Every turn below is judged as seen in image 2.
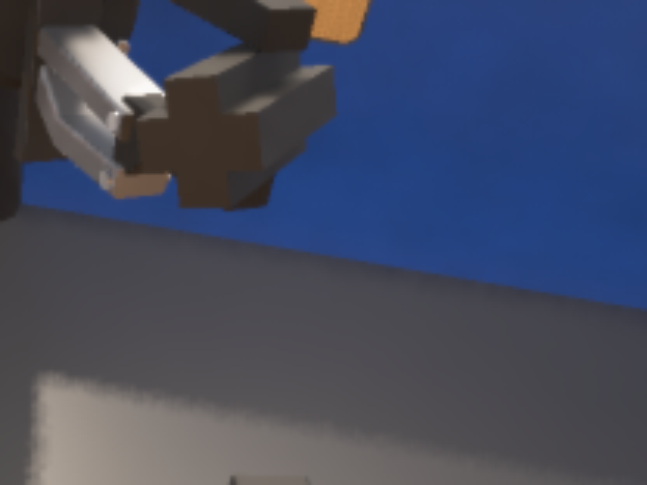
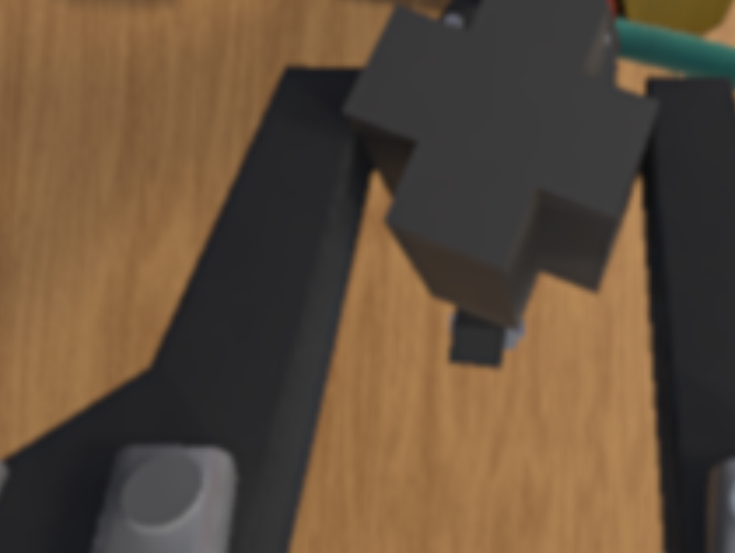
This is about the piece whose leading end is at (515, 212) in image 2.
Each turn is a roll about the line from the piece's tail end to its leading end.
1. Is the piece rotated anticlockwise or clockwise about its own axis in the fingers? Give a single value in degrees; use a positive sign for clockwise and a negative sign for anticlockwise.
19.7
